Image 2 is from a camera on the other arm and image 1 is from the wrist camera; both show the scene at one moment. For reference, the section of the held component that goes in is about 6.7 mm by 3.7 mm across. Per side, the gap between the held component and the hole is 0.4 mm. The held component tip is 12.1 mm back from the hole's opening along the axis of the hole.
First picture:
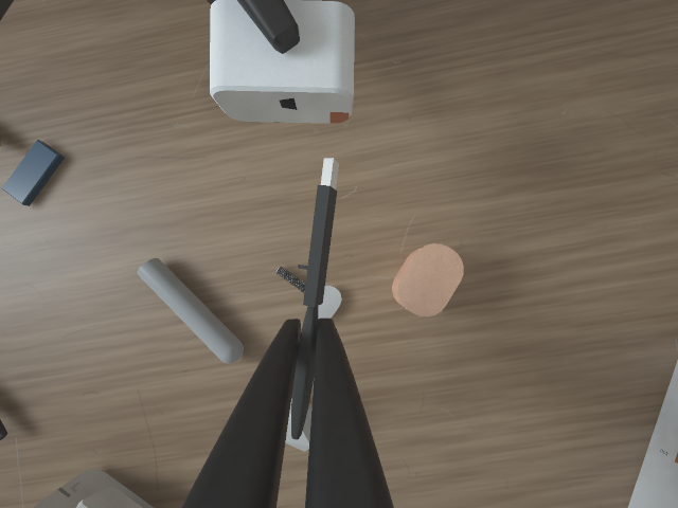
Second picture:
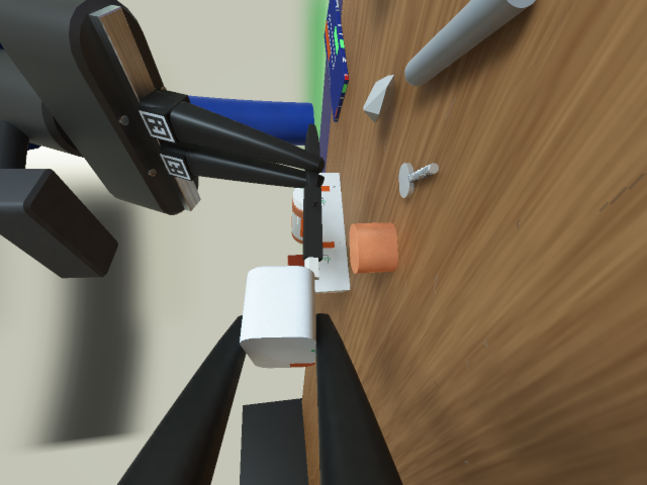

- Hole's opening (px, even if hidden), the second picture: (276, 292)
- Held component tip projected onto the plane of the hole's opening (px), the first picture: (331, 124)
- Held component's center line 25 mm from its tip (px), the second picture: (312, 229)
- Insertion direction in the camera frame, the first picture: [0.02, -1.00, -0.02]
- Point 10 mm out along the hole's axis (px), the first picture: (287, 138)
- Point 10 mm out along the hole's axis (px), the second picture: (277, 269)
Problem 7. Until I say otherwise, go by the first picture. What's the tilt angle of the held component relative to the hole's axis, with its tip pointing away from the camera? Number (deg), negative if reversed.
-1.0
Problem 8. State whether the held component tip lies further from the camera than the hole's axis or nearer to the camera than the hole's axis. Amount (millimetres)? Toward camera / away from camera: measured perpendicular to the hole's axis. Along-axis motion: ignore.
13 mm further
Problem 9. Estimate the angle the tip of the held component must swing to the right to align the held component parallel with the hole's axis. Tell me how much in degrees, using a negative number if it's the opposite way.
-6.3
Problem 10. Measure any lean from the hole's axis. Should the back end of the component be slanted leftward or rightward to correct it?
It should be slanted rightward.
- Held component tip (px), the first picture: (331, 160)
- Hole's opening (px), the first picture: (288, 104)
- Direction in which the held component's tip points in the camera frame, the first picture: [0.13, -0.99, -0.02]
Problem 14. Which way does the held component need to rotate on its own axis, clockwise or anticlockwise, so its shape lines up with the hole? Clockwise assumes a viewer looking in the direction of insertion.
Clockwise
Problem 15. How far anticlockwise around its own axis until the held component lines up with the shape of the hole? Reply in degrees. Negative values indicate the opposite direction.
-16.6
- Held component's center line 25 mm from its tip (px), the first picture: (321, 234)
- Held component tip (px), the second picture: (312, 278)
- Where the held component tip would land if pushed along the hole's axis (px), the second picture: (313, 304)
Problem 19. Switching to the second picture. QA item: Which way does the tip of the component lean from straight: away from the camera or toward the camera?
The tip leans 6.3° away from the camera.
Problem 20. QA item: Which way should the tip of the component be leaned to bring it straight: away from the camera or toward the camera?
The tip should be leaned 6.3° toward the camera.
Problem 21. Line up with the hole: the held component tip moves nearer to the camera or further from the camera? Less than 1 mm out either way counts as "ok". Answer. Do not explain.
Nearer
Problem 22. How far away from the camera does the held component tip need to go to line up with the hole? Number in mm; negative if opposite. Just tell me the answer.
-12
